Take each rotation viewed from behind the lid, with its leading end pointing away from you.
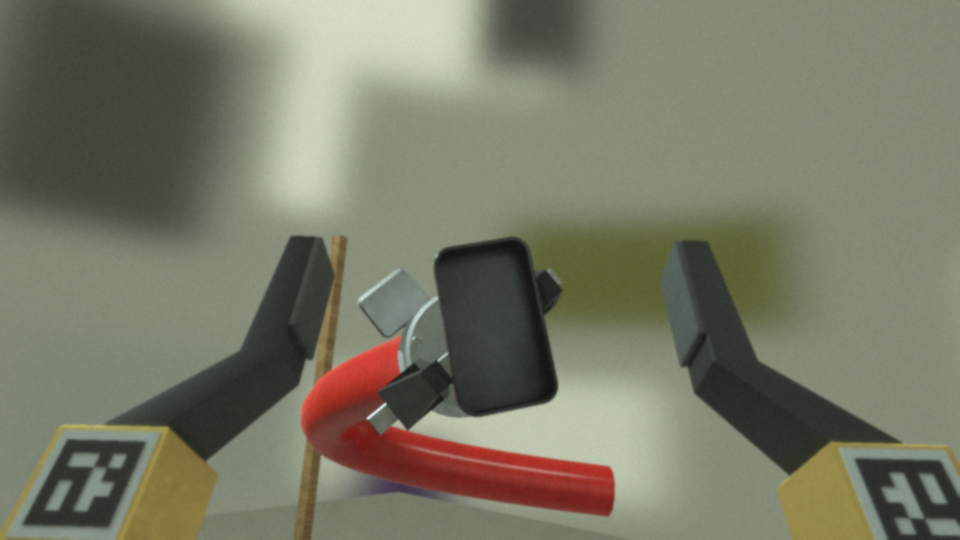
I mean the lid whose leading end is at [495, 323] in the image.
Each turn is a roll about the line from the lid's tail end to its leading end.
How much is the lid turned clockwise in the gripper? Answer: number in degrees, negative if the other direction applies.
-29
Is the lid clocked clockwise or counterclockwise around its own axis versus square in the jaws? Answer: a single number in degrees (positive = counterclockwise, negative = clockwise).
29
